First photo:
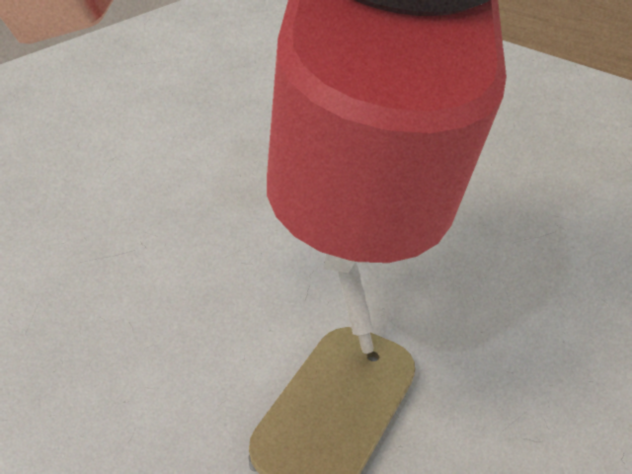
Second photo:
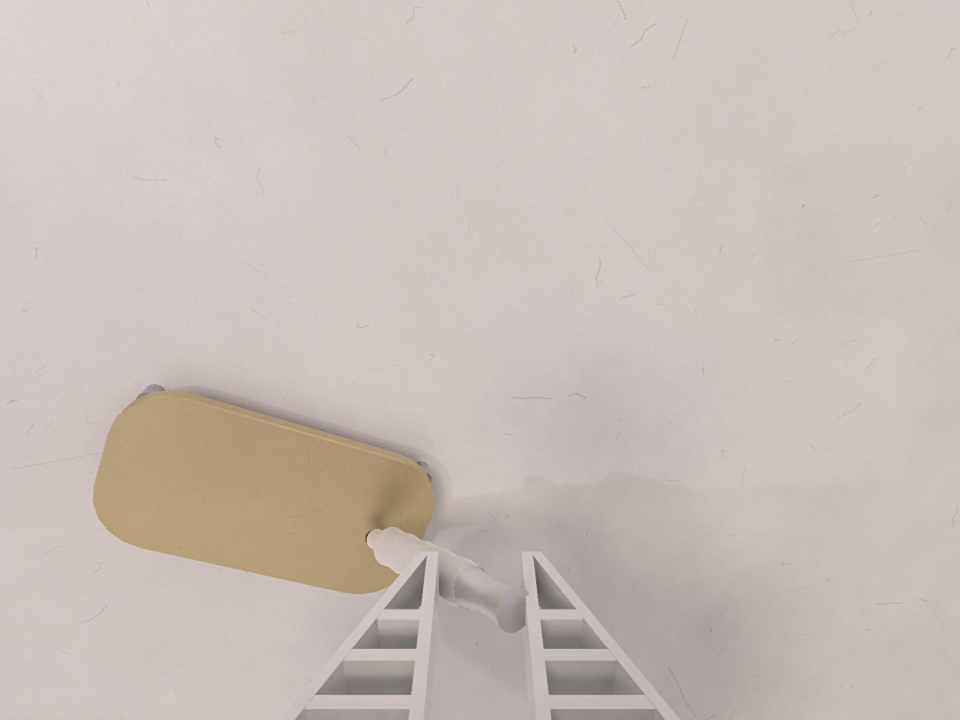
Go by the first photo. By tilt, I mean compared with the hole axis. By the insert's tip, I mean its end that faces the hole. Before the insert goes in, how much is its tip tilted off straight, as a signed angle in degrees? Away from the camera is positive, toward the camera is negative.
-26°
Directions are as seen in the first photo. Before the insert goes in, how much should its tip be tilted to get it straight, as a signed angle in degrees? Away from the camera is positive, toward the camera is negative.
+26°
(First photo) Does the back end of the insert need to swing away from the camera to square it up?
No
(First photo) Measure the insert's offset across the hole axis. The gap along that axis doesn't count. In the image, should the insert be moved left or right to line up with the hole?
Right
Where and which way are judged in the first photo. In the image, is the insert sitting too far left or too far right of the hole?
Left
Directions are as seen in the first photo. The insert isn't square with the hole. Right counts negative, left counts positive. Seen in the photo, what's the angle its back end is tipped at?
18°
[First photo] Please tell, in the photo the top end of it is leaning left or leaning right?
left
